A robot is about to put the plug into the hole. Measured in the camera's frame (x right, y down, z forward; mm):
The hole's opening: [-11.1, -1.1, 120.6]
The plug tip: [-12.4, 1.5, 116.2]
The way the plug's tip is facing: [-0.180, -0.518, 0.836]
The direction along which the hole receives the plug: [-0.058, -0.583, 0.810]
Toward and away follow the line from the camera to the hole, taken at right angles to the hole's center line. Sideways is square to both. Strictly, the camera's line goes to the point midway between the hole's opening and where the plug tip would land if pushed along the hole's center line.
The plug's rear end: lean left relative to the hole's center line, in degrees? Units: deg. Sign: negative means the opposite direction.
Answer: -6.7
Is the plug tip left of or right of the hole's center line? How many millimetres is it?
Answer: Left, 1.7 mm
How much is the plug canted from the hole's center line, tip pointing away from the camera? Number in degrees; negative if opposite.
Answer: 4.5
